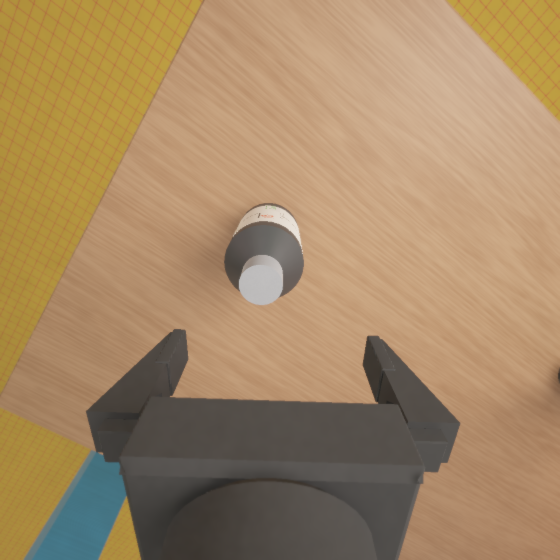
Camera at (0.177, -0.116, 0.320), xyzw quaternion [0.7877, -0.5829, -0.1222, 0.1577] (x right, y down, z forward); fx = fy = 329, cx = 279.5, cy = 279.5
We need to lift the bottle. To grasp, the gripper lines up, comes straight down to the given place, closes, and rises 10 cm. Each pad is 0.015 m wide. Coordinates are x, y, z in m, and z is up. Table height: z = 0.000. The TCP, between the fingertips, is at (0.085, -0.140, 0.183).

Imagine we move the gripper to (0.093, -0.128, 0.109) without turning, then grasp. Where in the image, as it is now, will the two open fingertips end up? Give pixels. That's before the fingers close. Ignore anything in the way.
(200, 269) and (327, 273)

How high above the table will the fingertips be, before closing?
0.109 m

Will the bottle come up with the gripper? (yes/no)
yes

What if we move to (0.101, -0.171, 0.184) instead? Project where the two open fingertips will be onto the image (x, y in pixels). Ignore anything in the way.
(255, 336) and (435, 342)

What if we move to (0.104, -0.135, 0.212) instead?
(162, 345) and (386, 353)

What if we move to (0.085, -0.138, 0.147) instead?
(198, 309) and (346, 314)

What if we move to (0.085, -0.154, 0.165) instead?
(220, 332) and (379, 337)
